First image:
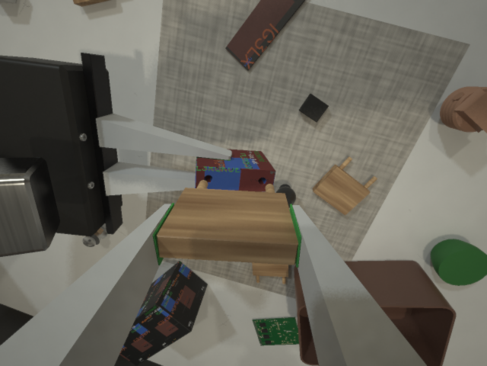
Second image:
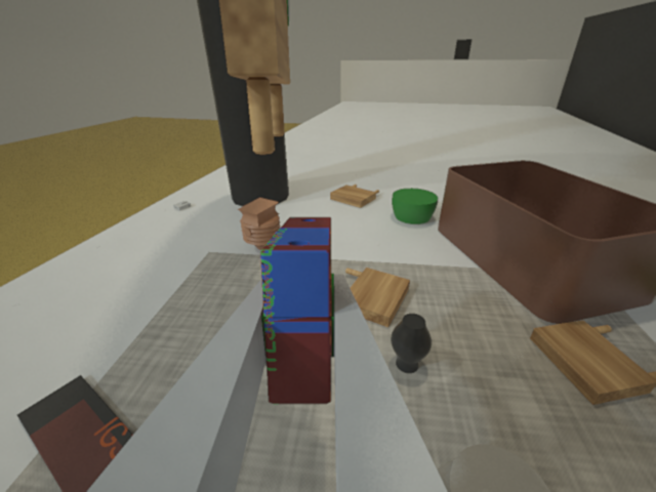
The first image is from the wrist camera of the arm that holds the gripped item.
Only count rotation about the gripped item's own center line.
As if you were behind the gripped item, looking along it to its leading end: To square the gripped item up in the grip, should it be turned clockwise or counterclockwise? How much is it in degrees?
3.1° counterclockwise
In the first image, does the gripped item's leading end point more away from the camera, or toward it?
Away
